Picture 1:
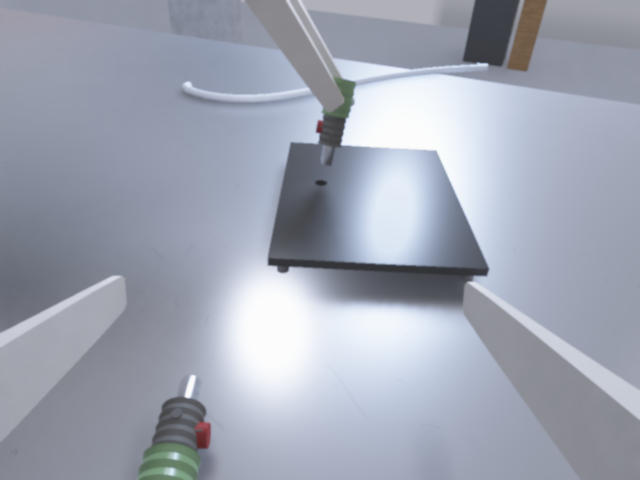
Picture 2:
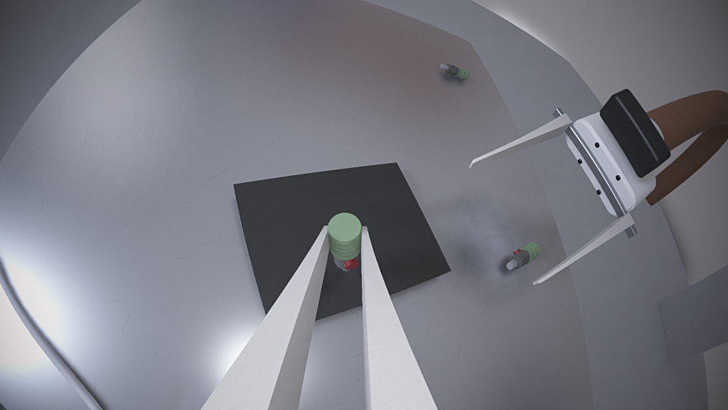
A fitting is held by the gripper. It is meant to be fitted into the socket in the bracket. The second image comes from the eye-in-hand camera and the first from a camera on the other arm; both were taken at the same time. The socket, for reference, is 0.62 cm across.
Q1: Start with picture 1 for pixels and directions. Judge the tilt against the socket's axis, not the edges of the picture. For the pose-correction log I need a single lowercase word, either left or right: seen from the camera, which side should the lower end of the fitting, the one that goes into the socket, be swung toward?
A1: right

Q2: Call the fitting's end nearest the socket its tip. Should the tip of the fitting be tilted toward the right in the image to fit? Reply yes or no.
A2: yes

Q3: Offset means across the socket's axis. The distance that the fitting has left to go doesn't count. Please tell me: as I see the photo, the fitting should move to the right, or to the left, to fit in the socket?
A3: To the left

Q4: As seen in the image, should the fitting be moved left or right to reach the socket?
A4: Left

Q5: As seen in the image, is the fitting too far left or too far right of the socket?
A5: Too far right

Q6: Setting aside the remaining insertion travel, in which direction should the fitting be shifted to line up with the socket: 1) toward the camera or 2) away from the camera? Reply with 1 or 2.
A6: 1

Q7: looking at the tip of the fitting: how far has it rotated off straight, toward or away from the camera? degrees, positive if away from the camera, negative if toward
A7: -15.9°
